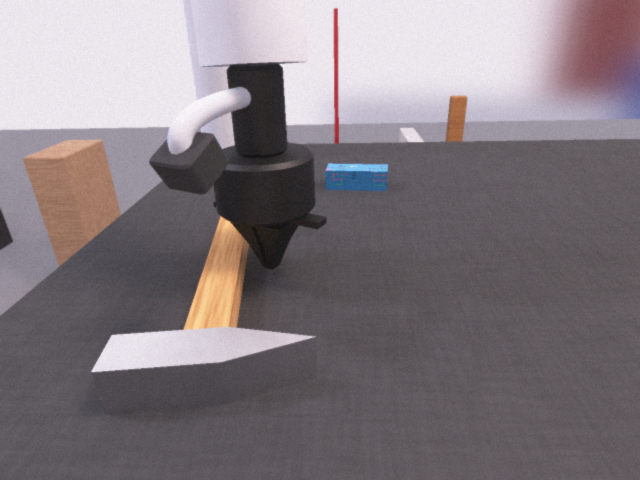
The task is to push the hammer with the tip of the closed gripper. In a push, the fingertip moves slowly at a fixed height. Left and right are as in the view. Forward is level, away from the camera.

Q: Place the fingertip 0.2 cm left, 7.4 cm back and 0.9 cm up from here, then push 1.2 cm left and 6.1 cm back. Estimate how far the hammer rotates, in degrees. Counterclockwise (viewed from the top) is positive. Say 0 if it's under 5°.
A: -16
